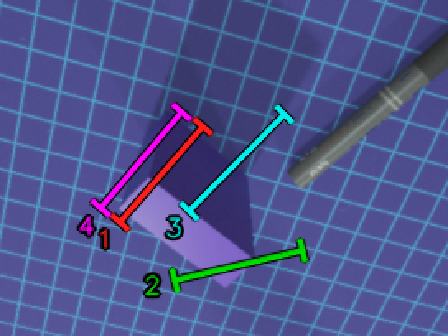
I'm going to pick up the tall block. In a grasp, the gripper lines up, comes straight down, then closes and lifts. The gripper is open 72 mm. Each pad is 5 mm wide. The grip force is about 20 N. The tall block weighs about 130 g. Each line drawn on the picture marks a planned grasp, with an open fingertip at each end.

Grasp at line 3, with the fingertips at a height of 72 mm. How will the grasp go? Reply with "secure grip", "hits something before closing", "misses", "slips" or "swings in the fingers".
hits something before closing
